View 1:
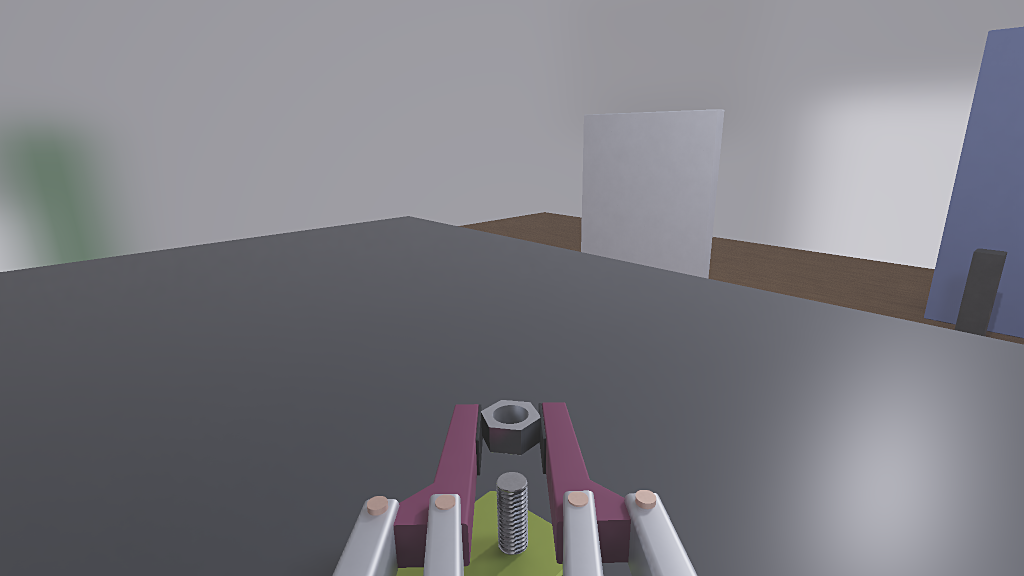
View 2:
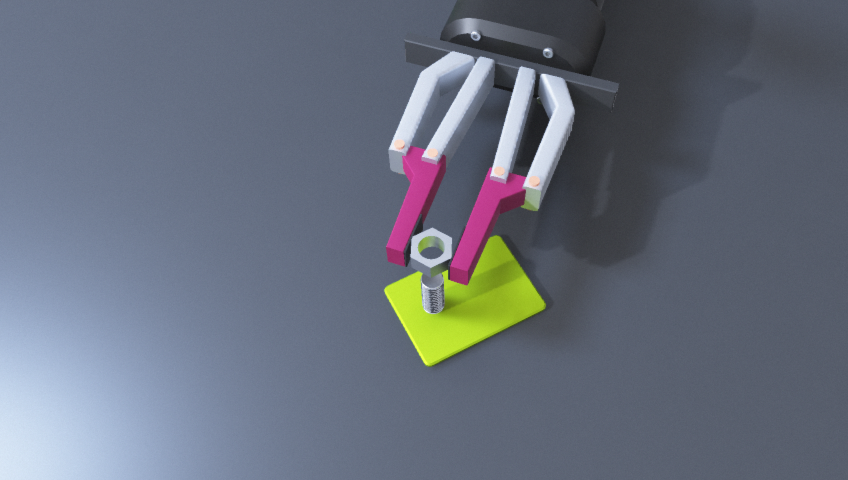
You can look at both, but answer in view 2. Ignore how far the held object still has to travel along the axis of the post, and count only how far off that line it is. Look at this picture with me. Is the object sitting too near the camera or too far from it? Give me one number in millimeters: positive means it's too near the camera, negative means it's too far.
-1 mm

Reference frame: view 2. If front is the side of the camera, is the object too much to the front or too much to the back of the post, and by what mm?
Too much to the back, 1 mm.

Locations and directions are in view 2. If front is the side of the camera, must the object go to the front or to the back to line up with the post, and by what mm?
To the front, 1 mm.
